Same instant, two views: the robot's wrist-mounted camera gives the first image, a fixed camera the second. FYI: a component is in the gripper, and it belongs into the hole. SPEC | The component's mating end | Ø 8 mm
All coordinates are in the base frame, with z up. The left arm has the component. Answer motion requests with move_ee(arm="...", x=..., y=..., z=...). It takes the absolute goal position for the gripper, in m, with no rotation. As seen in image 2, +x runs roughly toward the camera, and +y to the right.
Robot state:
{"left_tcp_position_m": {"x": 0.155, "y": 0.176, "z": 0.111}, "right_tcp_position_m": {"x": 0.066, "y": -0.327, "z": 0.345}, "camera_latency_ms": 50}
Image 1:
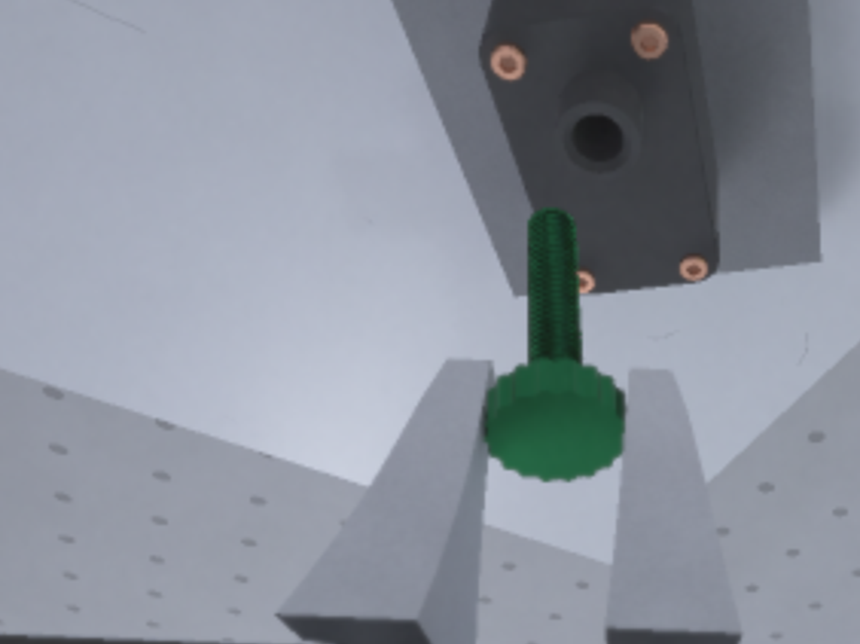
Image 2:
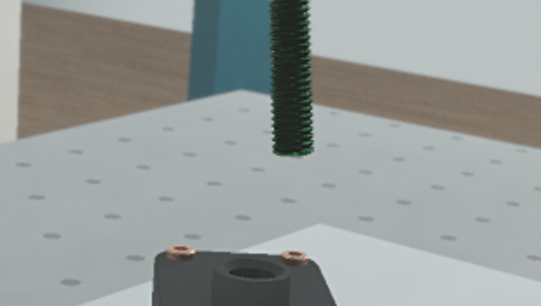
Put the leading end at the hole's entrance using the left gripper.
move_ee(arm="left", x=0.155, y=0.170, z=0.088)

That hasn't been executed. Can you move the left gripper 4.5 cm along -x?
move_ee(arm="left", x=0.110, y=0.176, z=0.111)
